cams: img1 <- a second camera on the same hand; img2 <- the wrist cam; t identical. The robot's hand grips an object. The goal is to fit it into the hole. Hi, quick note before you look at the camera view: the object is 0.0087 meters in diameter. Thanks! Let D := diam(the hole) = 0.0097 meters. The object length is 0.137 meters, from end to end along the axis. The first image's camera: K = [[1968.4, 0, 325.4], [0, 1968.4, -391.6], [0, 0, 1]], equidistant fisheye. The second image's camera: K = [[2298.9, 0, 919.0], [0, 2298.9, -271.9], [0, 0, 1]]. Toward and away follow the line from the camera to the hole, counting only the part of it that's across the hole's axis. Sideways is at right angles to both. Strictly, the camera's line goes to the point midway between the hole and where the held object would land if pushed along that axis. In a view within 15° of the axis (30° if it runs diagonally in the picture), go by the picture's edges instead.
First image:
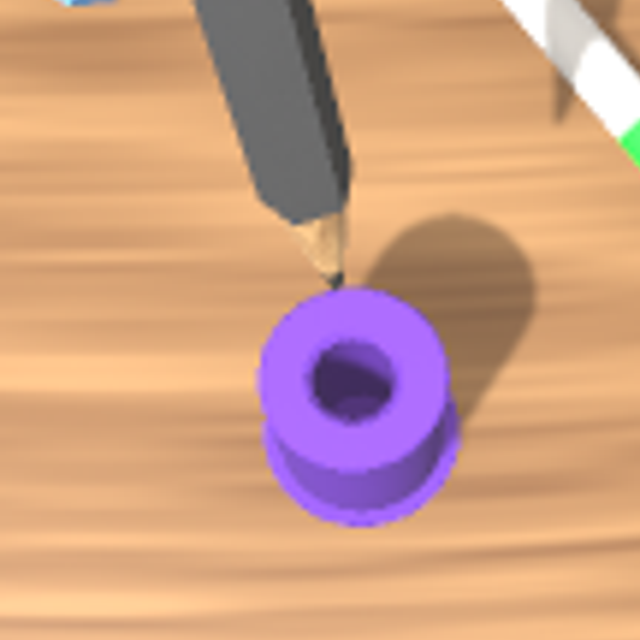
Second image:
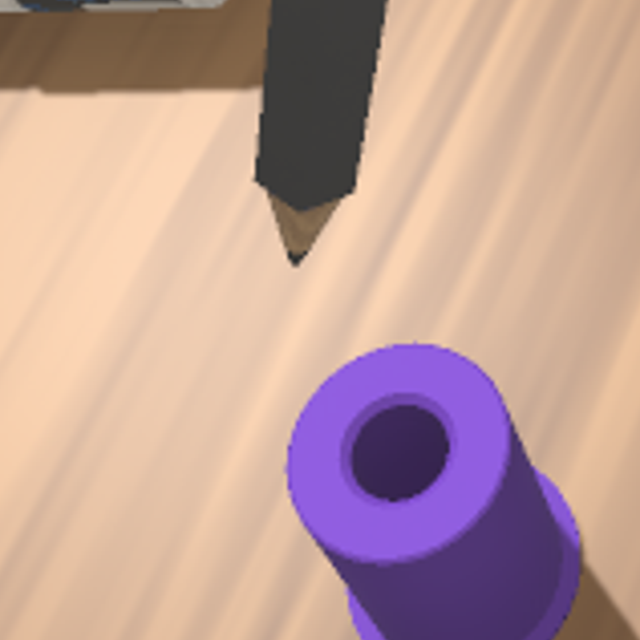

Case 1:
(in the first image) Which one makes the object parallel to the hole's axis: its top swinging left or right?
right
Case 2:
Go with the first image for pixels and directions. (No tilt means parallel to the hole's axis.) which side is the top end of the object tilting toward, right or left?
left
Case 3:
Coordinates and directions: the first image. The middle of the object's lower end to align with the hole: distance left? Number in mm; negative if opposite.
-0.2
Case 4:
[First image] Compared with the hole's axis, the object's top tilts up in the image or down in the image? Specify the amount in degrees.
up, 15 deg
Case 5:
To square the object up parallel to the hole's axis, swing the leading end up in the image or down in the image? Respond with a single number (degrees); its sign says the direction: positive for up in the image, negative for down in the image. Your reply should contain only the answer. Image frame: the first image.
15
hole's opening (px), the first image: (353, 377)
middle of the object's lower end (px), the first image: (337, 287)
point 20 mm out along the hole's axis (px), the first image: (348, 342)
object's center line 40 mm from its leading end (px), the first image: (266, 46)
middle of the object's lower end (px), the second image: (295, 261)
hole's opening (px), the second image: (398, 449)
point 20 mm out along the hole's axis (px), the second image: (356, 374)
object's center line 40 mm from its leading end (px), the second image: (326, 30)
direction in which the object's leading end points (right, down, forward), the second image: [-0.26, 0.58, 0.77]
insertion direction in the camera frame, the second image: [0.01, 0.59, 0.80]
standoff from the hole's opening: 45.0 mm
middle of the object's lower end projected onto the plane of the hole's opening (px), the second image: (398, 447)
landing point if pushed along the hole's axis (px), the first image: (351, 378)
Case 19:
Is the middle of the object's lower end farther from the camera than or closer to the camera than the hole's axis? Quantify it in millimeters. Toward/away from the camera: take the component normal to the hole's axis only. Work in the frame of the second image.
farther, 0.2 mm
